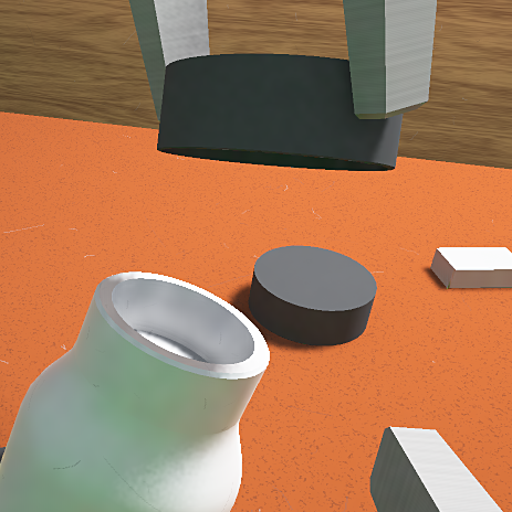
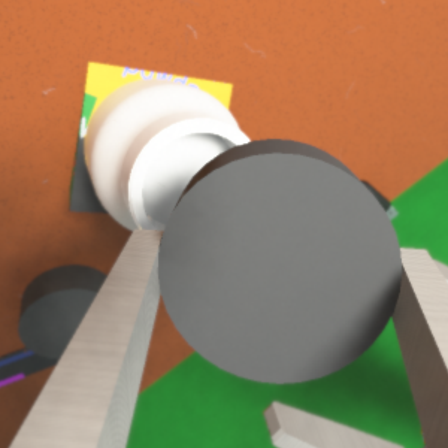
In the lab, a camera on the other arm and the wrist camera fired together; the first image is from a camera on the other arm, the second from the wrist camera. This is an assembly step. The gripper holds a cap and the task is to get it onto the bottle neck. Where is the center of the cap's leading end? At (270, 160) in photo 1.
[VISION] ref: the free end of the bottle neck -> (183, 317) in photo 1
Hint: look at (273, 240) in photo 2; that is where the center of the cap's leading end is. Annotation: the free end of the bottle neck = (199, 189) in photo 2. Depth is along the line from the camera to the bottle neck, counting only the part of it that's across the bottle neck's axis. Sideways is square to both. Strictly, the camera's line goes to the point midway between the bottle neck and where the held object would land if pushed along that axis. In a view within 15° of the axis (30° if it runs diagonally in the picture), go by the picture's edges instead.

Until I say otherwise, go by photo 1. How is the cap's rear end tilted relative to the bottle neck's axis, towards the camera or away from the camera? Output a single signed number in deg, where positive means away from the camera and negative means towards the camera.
16
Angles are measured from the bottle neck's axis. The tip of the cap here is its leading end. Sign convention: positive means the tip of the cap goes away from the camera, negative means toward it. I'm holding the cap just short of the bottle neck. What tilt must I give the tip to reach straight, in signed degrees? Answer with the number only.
16
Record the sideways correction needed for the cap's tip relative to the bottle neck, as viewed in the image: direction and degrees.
Left, 17°
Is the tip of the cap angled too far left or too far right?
Too far right
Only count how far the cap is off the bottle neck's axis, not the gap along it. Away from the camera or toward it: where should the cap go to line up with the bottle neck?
Away from it
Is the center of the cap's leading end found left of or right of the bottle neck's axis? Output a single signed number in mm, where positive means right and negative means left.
3.9
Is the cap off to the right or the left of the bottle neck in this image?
The right
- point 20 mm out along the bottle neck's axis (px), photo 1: (210, 255)
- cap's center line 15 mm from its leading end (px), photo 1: (278, 97)
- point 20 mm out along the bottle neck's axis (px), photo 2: (218, 206)
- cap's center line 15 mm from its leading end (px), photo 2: (276, 263)
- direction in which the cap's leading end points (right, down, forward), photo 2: [0.07, -0.15, 0.99]
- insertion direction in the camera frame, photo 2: [-0.32, -0.16, 0.93]
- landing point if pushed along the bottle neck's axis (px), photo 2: (214, 189)
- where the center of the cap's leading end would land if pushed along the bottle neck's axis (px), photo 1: (194, 329)
